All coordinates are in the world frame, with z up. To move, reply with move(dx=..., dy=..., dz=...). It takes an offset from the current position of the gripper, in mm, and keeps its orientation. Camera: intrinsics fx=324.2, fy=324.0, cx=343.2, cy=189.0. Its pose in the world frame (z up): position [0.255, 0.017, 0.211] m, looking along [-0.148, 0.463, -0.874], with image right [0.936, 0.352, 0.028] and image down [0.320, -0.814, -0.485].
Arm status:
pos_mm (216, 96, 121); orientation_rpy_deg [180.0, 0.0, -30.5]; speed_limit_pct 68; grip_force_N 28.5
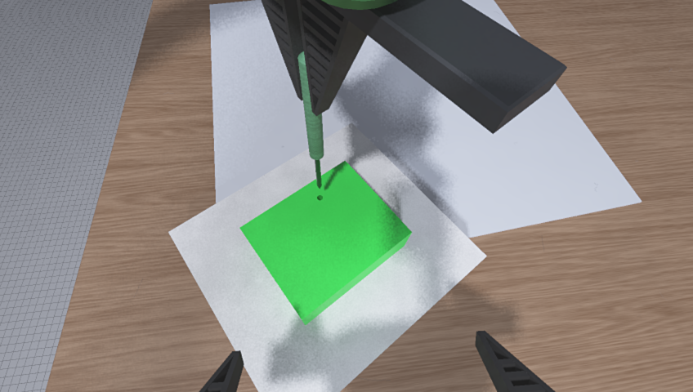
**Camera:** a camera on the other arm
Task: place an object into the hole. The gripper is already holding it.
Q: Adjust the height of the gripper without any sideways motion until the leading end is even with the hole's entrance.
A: move(dx=0, dy=0, dz=-10)
